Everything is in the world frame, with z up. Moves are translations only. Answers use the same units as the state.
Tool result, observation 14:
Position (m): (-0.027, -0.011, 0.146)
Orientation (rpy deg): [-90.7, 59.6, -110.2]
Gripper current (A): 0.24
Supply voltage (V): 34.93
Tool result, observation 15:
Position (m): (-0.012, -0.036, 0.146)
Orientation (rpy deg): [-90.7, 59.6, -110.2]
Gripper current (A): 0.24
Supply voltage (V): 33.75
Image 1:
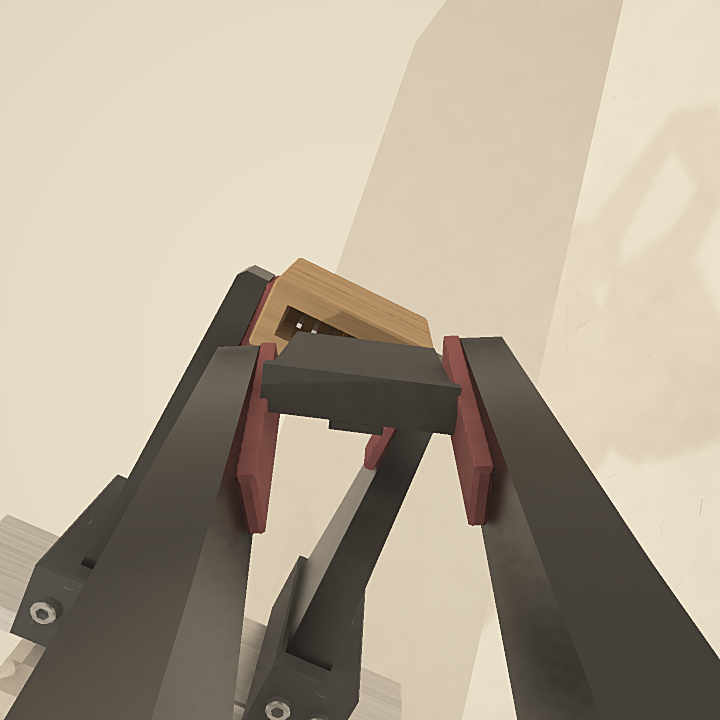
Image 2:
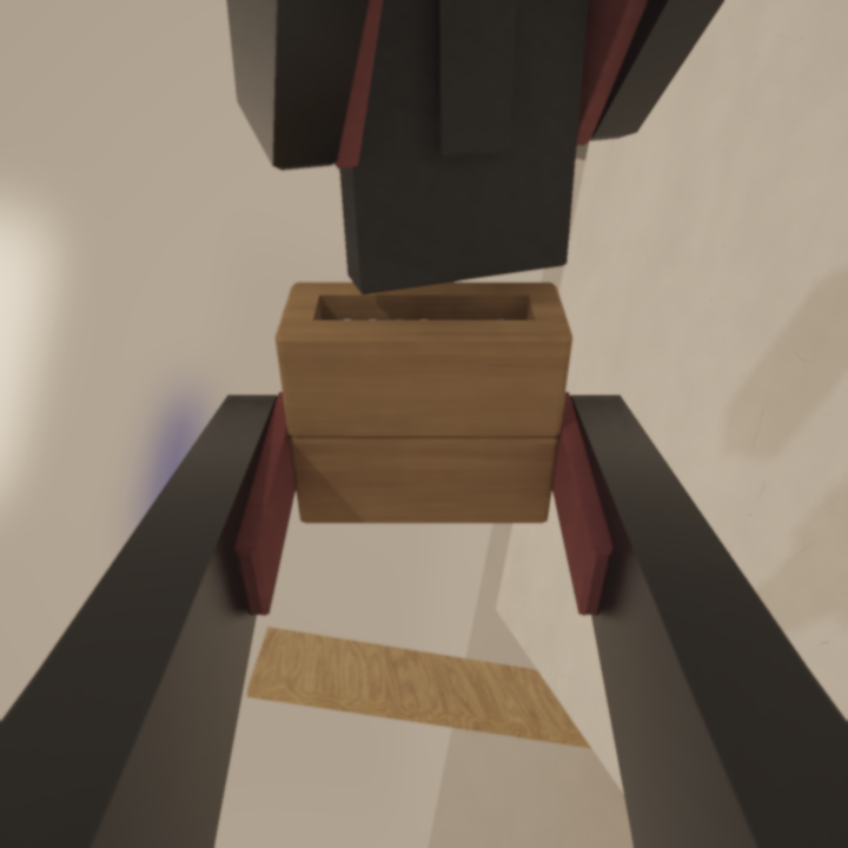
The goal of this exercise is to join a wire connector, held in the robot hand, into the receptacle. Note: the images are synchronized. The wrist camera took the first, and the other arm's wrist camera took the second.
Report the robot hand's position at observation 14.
(-0.027, -0.011, 0.146)
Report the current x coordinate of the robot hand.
-0.012
